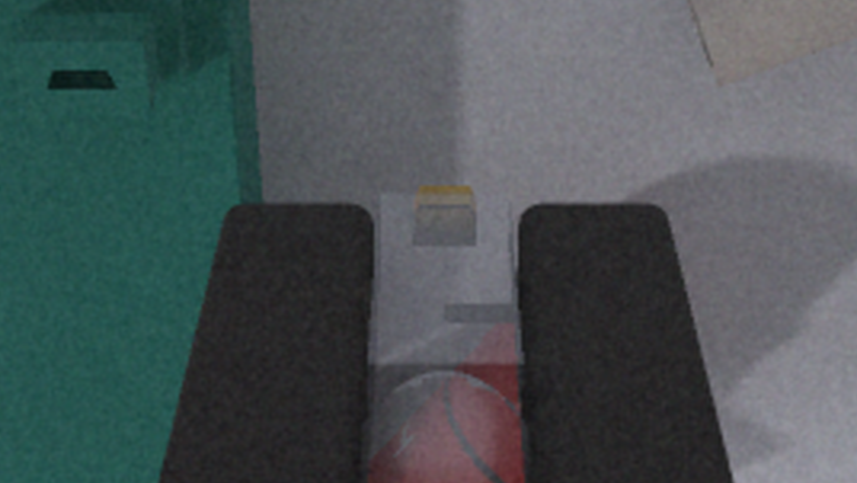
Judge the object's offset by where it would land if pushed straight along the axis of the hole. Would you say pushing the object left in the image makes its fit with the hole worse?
No

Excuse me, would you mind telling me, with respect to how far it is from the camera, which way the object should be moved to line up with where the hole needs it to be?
Nearer the camera

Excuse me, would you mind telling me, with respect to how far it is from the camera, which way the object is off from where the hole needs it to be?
Too far from the camera

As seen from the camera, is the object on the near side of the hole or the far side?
far

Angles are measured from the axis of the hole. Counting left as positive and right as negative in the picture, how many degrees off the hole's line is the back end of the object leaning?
1.9°

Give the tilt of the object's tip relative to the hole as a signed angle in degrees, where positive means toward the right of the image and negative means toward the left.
+1.9°

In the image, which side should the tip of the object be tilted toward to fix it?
Left
